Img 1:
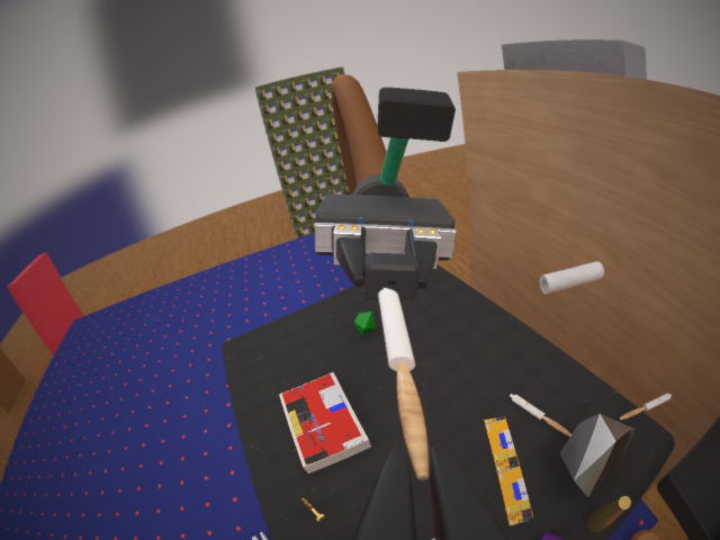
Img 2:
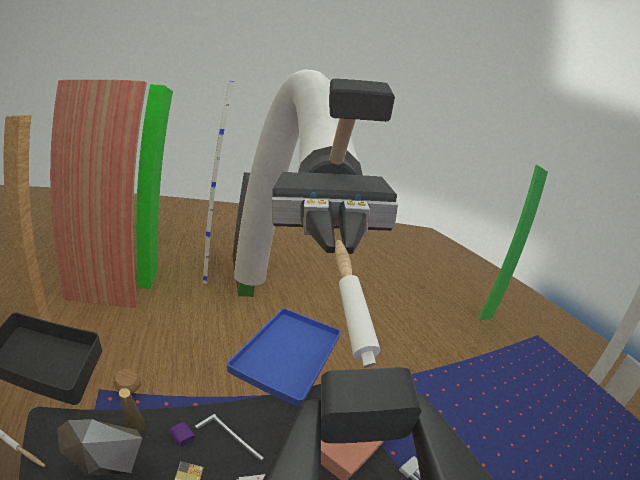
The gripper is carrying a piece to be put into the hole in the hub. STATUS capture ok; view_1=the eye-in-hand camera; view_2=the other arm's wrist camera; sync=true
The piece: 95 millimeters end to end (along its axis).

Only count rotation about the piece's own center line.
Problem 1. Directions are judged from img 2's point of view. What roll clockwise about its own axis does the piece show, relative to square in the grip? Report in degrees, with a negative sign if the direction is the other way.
-22

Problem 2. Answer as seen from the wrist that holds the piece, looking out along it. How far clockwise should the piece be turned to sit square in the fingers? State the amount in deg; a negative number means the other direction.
-22

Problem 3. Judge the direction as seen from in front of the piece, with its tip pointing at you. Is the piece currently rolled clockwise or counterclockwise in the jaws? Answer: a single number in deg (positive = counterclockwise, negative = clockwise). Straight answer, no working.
22

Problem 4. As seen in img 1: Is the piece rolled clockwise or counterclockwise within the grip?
clockwise
